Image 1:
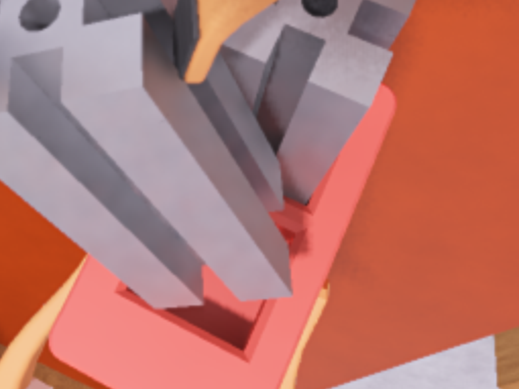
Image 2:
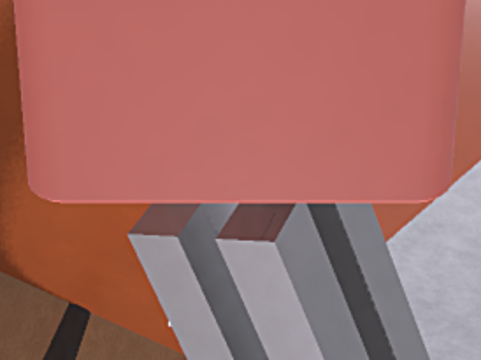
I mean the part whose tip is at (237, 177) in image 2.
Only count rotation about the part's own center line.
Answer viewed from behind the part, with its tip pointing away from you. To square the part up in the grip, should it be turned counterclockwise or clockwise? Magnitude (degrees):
3° counterclockwise

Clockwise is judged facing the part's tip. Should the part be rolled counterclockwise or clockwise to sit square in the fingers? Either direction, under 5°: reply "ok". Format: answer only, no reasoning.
ok

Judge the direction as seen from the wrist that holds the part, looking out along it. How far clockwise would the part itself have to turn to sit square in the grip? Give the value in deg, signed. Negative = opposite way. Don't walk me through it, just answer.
-3

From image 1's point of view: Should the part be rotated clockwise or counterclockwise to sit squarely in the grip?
counterclockwise

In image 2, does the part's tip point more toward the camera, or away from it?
toward
